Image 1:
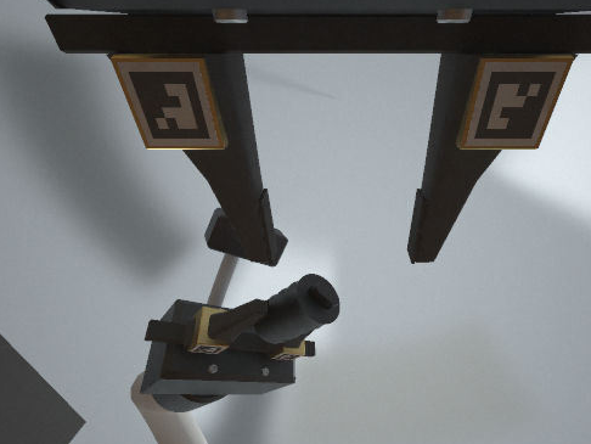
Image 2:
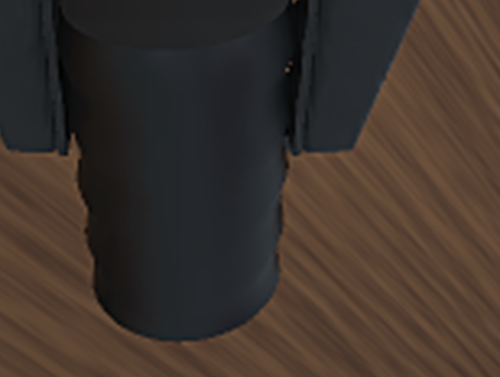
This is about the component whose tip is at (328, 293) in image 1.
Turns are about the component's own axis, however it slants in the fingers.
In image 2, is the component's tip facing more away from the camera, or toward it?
away

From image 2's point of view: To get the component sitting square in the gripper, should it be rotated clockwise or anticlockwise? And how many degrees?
25.7 deg clockwise
